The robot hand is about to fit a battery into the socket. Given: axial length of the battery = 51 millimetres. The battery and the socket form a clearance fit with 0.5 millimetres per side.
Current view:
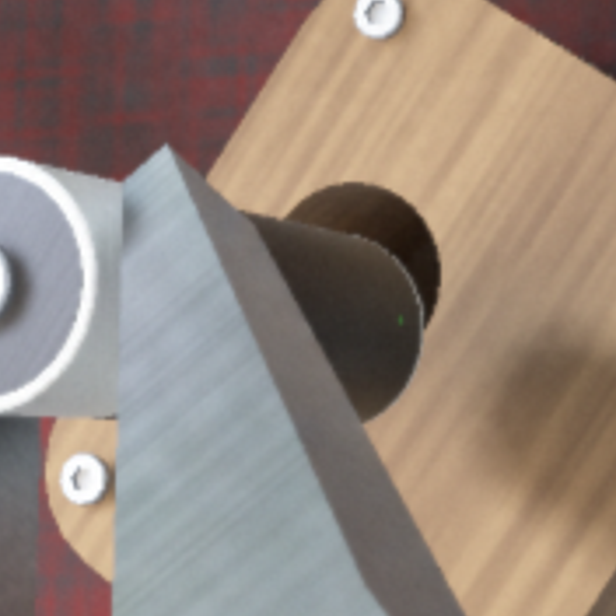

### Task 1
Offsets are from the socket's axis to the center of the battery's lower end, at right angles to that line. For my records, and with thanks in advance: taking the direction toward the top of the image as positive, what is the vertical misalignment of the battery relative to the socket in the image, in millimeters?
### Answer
-4.3 mm
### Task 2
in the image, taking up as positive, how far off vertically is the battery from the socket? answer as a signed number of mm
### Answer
-4.3 mm
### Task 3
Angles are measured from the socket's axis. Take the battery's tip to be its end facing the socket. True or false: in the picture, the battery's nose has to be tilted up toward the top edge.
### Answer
False
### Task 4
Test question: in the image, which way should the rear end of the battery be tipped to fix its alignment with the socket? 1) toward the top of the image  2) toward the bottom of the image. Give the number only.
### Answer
1
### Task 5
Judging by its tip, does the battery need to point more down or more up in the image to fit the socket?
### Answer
down
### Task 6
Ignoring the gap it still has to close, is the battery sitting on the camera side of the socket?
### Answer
Yes
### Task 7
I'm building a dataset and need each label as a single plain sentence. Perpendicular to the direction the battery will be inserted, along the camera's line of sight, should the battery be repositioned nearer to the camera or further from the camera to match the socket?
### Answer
It should be repositioned further from the camera.
